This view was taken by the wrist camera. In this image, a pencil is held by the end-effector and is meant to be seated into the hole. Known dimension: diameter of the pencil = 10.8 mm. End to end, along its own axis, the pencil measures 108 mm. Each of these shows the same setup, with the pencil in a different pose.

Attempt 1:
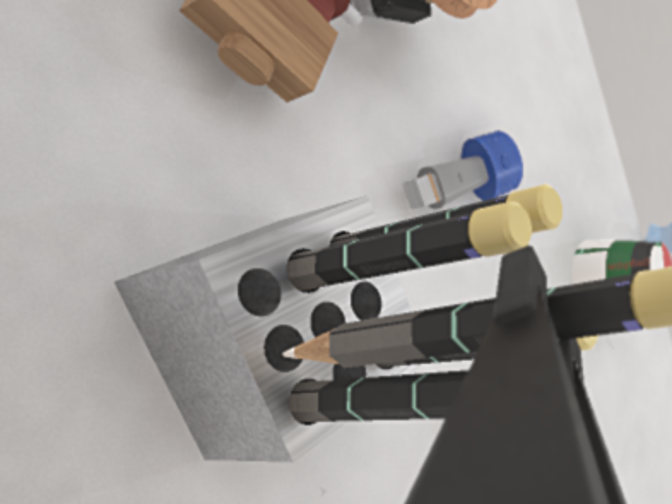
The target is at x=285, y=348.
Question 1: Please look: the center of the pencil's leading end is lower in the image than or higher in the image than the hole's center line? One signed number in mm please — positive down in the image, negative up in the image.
1.5
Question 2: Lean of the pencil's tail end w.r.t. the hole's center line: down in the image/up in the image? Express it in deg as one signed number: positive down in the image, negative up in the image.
-1
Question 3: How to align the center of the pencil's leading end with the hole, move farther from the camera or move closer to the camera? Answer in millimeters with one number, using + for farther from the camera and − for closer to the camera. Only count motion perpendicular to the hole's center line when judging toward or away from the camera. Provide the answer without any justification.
2.1

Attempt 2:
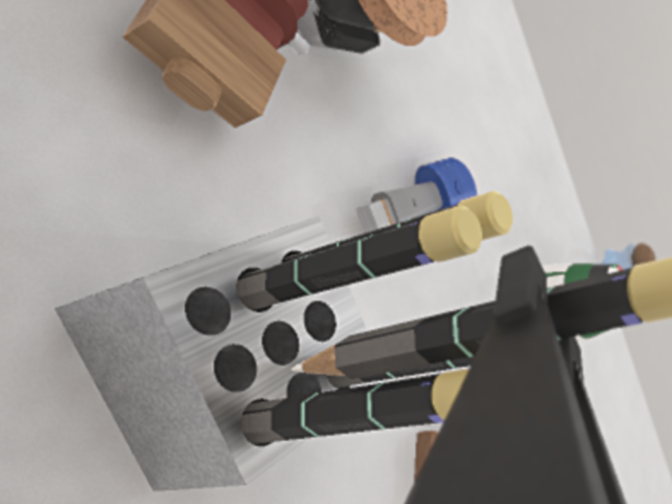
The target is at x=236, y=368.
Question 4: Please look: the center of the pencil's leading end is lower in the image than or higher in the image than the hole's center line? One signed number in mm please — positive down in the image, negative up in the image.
3.2
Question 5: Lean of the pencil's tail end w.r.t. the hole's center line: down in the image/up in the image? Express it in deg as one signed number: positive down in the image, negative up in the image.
-1
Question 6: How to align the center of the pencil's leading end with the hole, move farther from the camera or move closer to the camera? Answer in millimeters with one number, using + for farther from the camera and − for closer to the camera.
-8.1

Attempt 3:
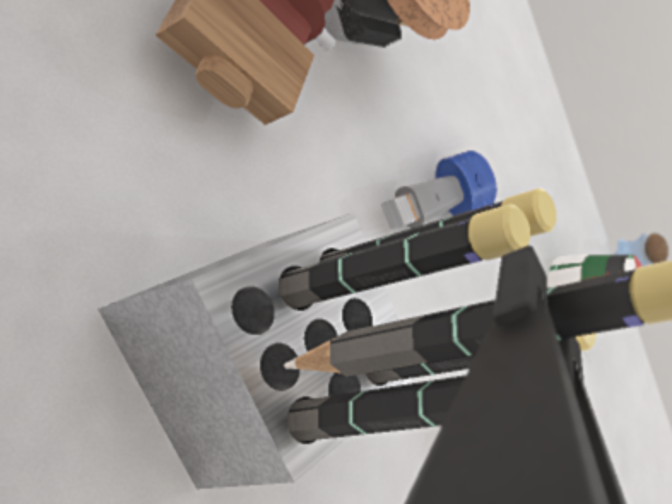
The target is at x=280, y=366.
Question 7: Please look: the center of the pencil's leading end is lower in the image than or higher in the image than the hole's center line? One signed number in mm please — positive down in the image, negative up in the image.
0.0
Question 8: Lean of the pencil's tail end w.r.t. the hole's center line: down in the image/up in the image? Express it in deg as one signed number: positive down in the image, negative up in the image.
0
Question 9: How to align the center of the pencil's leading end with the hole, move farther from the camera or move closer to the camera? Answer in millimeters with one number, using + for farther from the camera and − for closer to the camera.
0.0

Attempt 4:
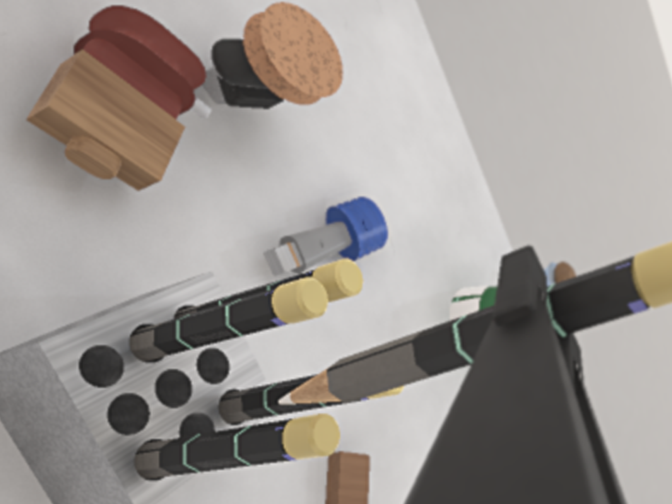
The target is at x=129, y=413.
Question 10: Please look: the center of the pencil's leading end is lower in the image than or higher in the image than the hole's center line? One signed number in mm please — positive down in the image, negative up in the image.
4.7
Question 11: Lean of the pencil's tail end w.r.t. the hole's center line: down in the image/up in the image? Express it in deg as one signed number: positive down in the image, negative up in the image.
-6
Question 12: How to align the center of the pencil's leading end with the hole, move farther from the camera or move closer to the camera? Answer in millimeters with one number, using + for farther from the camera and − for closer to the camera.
1.5

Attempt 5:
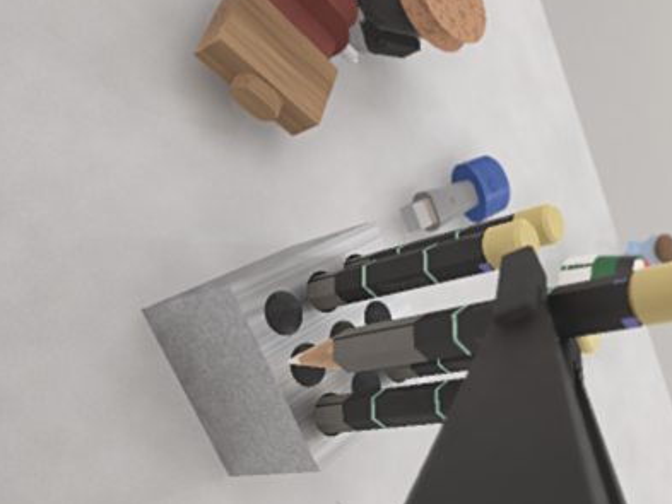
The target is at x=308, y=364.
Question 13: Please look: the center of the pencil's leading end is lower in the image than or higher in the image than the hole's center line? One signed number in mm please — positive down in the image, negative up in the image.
-1.8
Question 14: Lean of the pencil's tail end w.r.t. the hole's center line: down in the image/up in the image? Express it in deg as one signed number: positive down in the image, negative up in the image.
0
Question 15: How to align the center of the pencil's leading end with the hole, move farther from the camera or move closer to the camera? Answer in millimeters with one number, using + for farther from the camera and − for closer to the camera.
11.6

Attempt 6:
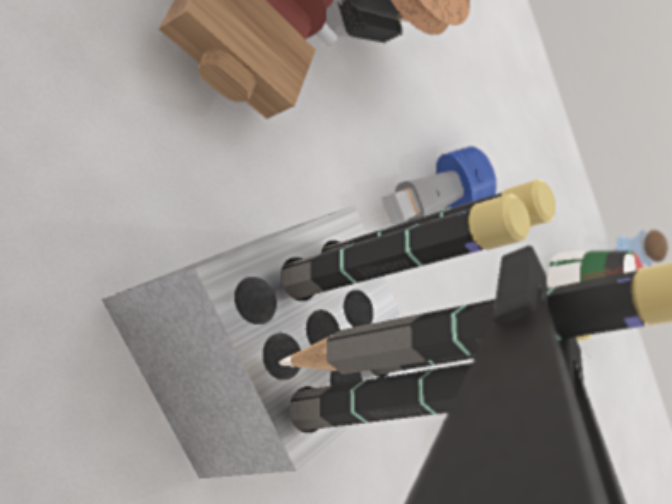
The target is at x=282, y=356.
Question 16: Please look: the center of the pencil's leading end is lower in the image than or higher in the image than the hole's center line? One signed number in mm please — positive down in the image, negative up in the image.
1.5
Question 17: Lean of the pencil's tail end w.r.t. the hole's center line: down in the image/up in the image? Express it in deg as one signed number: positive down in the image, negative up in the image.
1
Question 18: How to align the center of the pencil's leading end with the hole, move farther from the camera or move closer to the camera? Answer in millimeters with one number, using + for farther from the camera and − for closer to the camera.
3.0

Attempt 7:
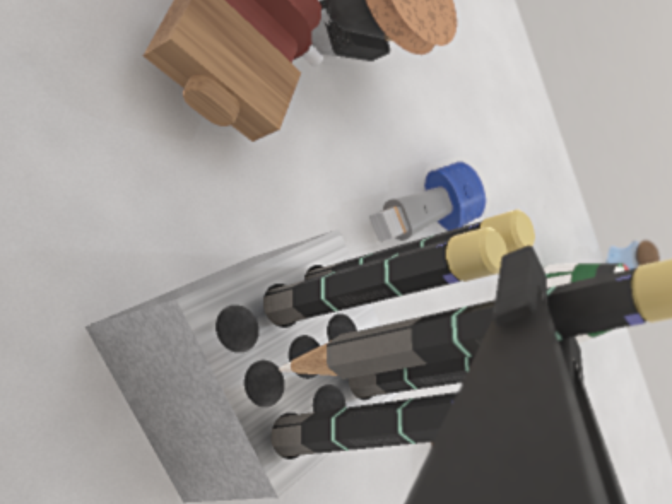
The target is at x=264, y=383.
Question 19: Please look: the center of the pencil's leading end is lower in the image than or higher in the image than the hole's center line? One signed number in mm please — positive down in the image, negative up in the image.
-2.8
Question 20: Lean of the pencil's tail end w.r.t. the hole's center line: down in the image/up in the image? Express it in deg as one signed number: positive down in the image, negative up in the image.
0
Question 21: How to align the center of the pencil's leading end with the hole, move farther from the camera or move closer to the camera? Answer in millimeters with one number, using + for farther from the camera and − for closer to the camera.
1.7

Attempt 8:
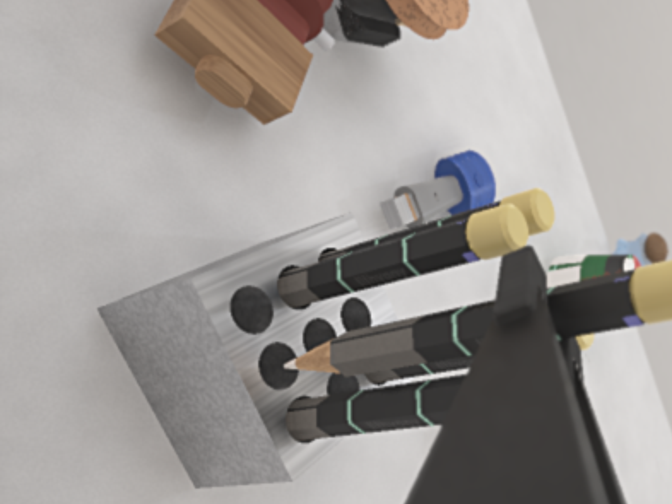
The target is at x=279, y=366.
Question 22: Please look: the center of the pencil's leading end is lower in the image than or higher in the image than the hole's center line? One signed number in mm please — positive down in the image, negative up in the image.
0.3
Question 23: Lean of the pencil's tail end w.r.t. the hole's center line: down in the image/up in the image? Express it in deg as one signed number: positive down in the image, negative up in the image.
0
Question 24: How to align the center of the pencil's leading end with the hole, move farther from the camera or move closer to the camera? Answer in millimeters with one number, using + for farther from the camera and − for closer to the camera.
0.1
